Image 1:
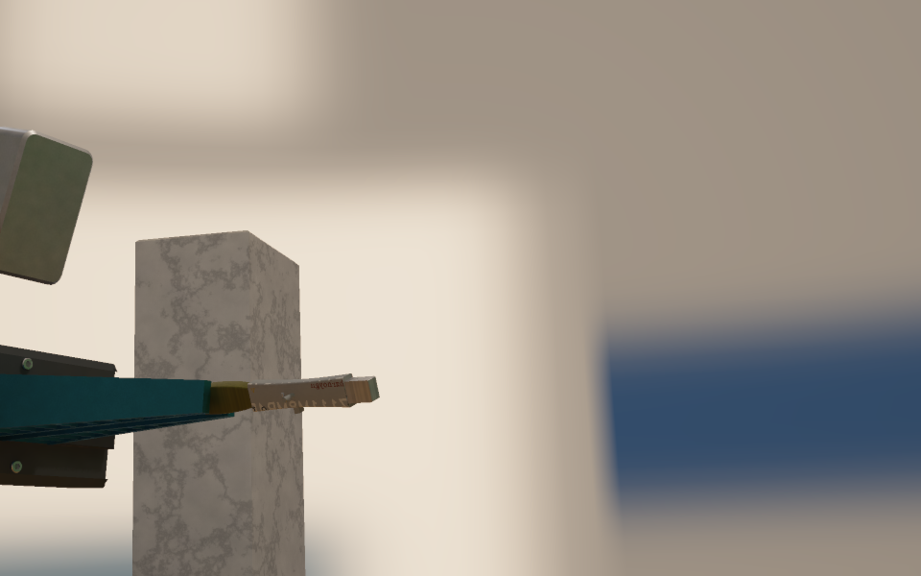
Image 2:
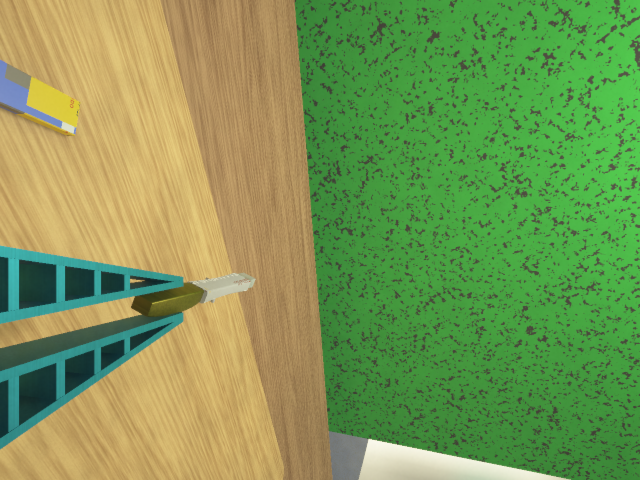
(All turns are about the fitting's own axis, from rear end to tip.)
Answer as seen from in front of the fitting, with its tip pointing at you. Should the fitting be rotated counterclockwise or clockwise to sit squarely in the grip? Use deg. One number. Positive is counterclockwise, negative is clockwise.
-24
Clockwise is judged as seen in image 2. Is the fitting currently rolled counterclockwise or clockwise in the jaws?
Clockwise
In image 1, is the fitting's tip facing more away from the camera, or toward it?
Toward
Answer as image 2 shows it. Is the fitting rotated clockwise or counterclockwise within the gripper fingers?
Clockwise
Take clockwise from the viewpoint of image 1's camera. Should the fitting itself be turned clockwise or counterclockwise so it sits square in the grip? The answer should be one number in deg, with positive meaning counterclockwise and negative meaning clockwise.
-24
